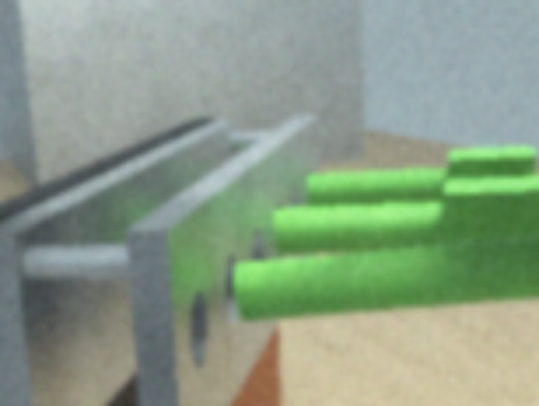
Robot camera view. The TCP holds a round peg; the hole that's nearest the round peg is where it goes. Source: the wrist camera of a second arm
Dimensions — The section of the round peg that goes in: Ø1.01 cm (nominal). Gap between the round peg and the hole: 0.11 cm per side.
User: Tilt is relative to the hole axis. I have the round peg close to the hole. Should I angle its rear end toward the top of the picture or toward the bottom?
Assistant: Bottom
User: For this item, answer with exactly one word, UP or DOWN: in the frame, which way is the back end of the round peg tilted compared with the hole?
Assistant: UP
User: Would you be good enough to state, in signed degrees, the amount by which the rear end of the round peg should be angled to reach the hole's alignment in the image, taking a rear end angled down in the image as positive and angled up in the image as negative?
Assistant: +4°
